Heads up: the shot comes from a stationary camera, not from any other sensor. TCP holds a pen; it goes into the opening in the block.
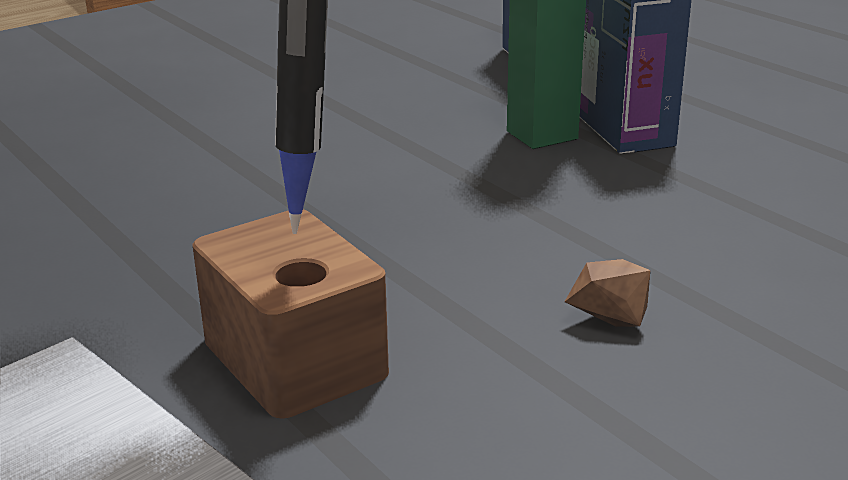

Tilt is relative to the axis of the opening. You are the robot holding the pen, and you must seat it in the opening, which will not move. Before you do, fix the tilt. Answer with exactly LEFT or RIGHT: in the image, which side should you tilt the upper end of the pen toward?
LEFT
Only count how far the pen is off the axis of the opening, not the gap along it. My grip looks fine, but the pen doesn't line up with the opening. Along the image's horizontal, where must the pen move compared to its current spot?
To the right of it.
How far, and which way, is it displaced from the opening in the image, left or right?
1 mm left
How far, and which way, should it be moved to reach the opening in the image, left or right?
1 mm right
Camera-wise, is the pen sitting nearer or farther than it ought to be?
farther
